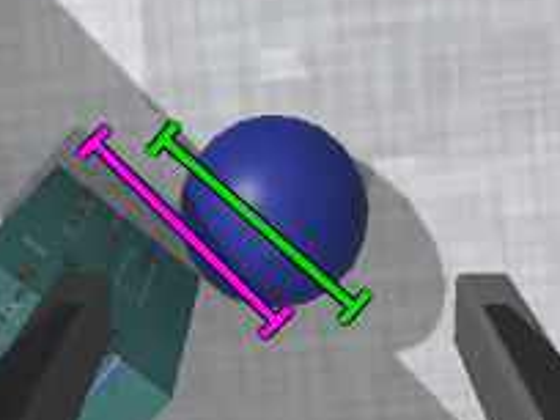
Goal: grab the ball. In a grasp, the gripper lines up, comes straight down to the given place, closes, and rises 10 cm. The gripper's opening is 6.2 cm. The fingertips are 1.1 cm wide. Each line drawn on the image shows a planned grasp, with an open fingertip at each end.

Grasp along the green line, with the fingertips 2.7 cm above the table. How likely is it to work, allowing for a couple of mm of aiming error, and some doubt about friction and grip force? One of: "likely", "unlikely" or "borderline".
likely
